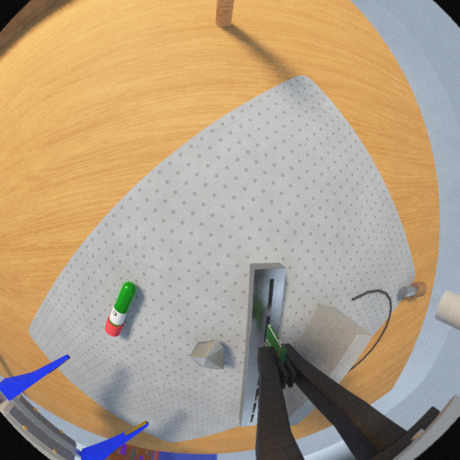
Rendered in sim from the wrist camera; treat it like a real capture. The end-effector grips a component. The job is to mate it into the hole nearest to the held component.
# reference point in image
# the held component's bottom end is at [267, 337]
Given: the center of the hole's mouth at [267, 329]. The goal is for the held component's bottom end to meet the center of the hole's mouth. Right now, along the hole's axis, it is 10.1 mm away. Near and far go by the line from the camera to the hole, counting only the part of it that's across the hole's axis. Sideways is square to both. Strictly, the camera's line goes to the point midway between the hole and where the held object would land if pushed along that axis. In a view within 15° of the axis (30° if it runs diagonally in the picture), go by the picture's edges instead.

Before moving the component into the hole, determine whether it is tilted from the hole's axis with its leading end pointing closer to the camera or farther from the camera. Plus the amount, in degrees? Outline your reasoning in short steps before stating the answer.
If it were straight, the component would be seen about 42° from end-on
It's seen about 38° from end-on
Its tail end leans 42 - 38 = 4° closer to the camera, so its leading end points farther from the camera
Answer: Farther, 4°
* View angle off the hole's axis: 39°
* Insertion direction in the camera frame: [-0.10, -0.05, 0.99]
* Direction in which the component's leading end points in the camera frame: [-0.10, 0.02, 0.99]
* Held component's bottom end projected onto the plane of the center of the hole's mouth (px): [263, 329]
